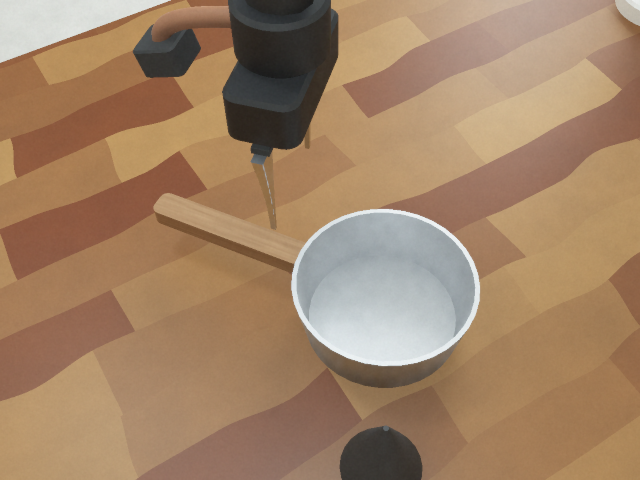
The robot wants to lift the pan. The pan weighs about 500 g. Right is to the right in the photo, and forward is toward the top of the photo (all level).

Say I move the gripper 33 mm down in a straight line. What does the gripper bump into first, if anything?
The pan
